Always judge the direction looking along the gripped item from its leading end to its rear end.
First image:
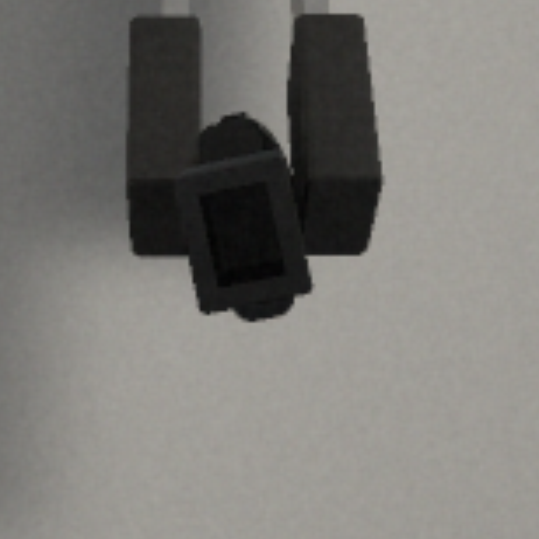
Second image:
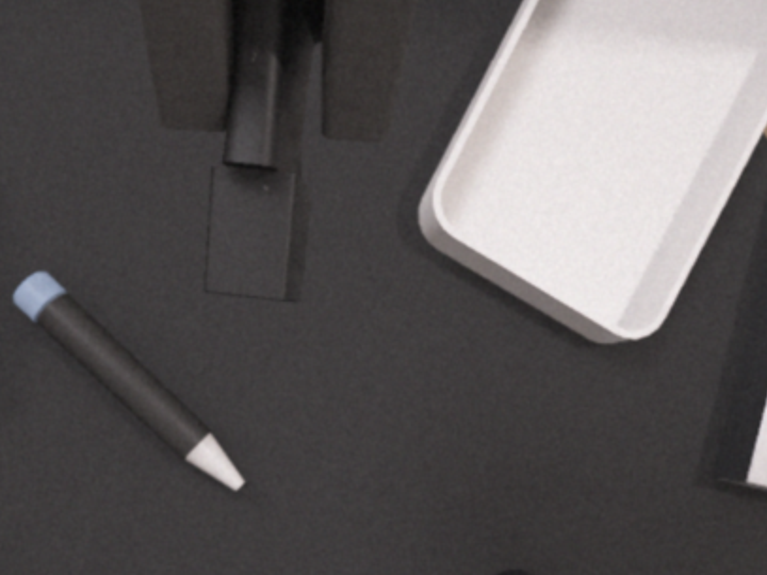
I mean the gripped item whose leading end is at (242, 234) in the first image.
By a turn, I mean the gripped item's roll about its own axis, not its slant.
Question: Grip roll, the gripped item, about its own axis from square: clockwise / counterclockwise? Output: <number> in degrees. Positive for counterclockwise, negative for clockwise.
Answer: 12
